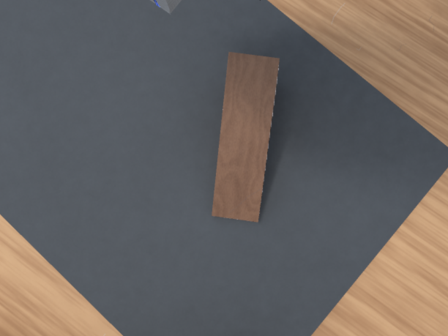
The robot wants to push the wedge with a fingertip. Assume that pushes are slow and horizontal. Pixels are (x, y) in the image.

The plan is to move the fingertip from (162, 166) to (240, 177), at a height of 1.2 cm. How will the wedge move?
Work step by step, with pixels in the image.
In the image, it goes mostly right.
The center of mass is at (247, 122).
The push's line passes below the center of mass.
Pushing right, below the center of mass, turns it counterclockwise.
Answer: It slides, and turns counterclockwise by about 25° (seen from above).
